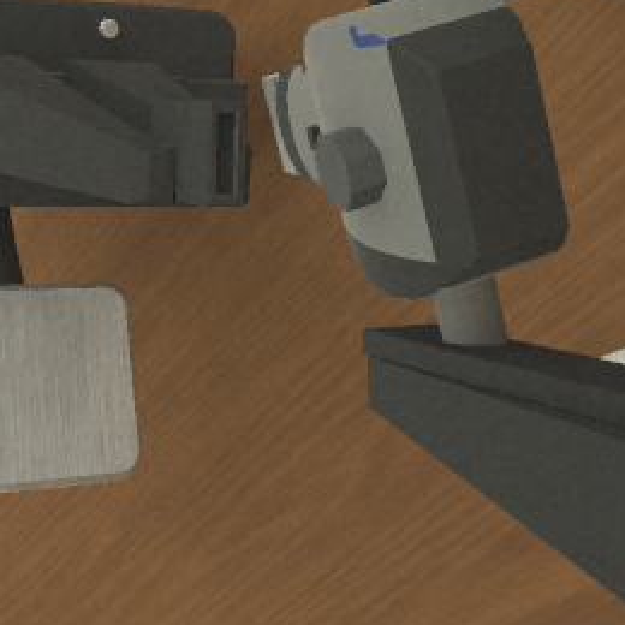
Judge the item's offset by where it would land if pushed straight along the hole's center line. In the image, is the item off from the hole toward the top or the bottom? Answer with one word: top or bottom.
top
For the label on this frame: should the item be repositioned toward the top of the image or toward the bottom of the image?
Bottom
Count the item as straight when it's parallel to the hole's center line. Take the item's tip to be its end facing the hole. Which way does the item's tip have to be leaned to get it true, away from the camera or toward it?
Toward
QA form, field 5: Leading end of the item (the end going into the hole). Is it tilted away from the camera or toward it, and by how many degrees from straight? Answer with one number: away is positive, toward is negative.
7.2°
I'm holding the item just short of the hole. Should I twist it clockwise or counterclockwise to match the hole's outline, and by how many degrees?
Clockwise, 17.5 degrees.
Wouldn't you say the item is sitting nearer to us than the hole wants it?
Yes
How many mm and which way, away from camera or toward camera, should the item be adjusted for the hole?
4.8 mm away from the camera.
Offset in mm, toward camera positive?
4.8 mm
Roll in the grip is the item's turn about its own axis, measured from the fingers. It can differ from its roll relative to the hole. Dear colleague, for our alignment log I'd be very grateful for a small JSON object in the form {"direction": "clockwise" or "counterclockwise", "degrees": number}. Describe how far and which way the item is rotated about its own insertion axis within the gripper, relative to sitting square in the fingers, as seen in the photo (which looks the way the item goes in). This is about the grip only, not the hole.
{"direction": "counterclockwise", "degrees": 17.0}
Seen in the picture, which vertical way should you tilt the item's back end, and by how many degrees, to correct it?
Up, 2.8°
